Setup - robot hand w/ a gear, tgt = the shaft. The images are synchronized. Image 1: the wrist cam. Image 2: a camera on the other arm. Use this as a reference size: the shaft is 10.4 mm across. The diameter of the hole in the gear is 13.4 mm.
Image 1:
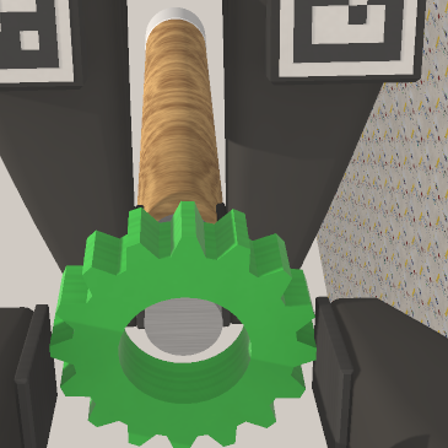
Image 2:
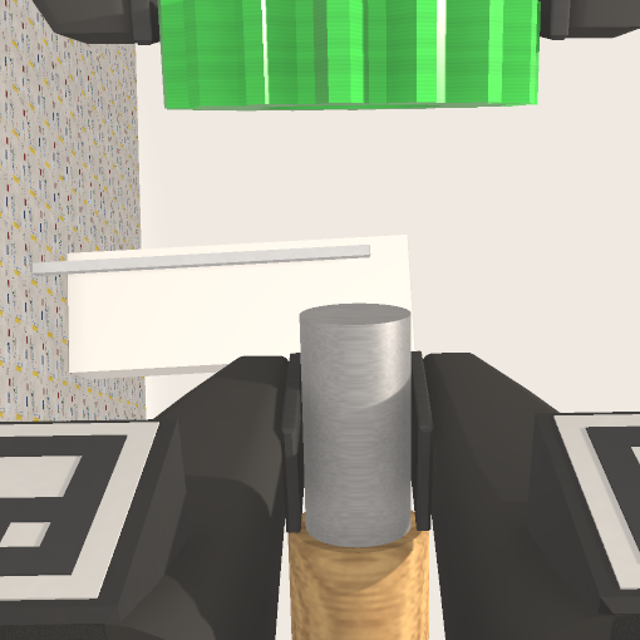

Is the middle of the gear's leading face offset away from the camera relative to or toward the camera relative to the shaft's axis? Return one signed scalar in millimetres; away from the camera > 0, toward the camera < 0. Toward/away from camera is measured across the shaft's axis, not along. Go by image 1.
-14

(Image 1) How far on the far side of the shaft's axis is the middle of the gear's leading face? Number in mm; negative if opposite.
-14

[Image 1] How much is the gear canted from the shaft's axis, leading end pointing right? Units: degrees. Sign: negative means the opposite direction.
0

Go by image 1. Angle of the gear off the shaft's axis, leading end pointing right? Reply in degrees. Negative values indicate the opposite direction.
0

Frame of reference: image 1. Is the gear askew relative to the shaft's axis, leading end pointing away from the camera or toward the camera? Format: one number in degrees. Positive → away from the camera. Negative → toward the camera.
0

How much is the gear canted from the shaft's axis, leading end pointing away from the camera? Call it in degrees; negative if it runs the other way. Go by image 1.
0
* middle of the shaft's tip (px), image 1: (183, 324)
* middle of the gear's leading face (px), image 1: (183, 313)
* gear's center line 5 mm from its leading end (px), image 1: (184, 341)
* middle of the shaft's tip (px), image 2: (355, 313)
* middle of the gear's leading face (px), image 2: (351, 107)
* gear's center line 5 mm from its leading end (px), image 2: (350, 35)
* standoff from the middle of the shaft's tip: 18 mm
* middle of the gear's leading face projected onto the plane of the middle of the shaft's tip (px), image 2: (355, 349)
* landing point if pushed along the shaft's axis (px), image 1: (181, 229)

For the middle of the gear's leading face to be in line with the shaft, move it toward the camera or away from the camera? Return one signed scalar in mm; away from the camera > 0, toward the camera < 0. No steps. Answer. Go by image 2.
14
